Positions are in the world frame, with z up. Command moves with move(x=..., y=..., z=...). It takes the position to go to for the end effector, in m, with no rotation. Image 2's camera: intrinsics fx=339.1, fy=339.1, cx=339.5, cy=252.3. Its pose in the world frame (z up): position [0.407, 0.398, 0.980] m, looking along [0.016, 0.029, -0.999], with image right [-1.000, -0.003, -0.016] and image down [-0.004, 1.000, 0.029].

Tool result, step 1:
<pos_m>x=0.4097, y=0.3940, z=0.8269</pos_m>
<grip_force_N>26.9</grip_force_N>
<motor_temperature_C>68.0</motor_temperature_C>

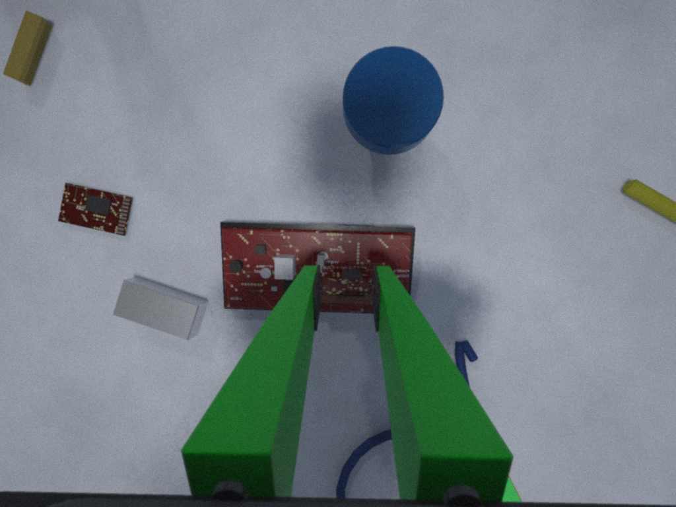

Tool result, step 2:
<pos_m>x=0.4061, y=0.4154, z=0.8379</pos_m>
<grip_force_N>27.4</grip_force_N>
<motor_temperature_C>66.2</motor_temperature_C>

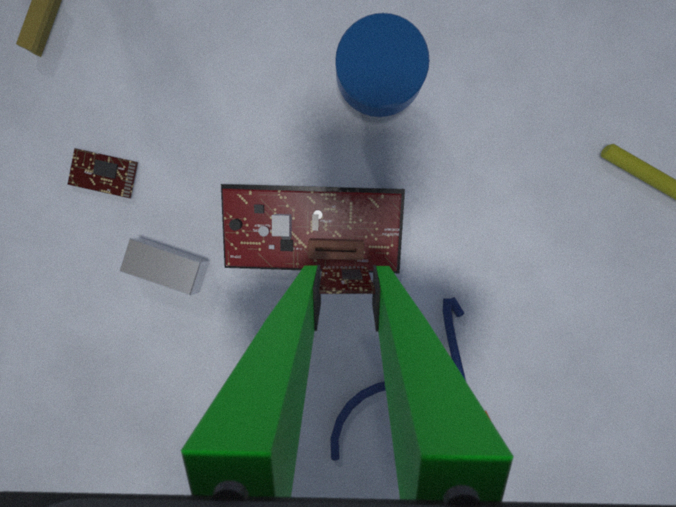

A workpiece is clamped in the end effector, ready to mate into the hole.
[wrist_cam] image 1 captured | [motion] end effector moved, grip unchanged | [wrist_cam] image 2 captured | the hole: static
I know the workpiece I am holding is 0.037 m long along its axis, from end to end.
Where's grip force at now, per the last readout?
27.4 N

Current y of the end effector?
0.4154
